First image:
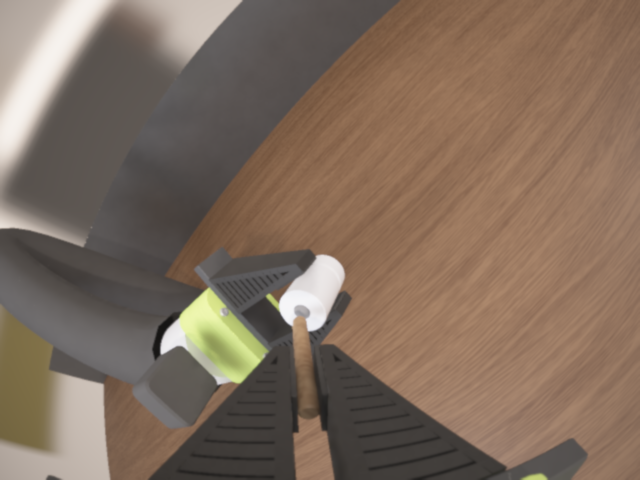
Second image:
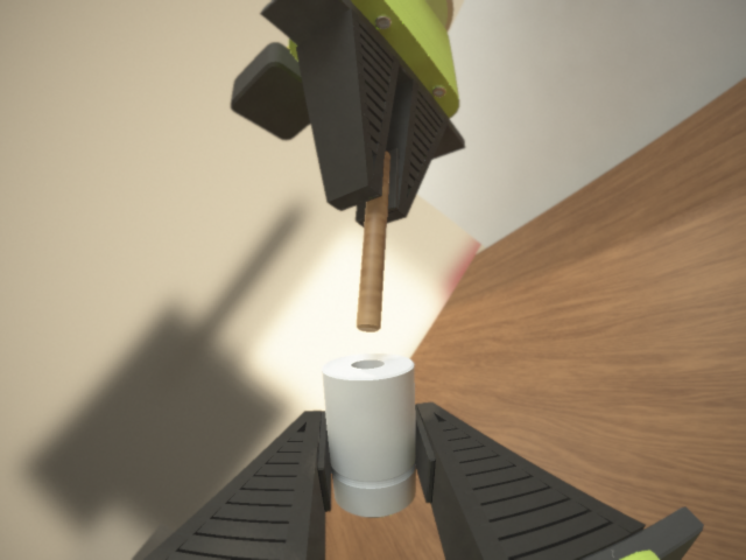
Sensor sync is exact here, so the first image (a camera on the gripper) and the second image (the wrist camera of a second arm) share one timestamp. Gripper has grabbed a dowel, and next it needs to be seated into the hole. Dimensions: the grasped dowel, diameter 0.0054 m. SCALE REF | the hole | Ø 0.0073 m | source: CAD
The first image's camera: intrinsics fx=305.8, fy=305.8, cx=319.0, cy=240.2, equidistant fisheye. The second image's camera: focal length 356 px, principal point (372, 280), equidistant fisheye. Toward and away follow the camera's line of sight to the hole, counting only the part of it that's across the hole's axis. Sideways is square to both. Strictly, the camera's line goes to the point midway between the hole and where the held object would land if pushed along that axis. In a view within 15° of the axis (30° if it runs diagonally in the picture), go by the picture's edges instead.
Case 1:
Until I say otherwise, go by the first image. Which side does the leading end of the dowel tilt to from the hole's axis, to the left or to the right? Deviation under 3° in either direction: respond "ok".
Left
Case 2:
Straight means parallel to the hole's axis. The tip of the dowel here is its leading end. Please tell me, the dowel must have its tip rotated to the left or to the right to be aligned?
To the right.
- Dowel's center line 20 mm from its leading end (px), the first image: (302, 351)
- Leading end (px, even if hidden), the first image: (299, 321)
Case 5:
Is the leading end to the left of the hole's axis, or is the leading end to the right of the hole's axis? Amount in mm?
1 mm right
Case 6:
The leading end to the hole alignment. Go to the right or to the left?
Left
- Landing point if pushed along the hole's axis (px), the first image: (305, 311)
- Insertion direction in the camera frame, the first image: [0.29, -0.37, 0.88]
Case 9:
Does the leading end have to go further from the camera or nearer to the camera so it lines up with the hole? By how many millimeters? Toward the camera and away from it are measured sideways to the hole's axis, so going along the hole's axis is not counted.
1 mm further
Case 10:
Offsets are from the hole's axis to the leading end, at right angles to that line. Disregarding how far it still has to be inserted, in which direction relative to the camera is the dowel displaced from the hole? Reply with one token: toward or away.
toward
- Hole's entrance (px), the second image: (367, 364)
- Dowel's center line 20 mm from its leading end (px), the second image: (374, 246)
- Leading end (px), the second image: (368, 330)
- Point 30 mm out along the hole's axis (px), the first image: (271, 362)
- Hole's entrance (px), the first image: (301, 312)
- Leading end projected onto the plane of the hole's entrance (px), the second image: (369, 362)
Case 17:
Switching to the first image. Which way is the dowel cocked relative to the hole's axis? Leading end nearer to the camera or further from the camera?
Further
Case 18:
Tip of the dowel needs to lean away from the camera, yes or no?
No
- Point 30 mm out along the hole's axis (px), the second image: (360, 221)
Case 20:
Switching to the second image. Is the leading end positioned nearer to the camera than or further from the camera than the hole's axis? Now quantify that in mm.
2 mm further
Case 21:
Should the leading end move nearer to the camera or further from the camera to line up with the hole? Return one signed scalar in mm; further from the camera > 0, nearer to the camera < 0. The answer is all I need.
-2
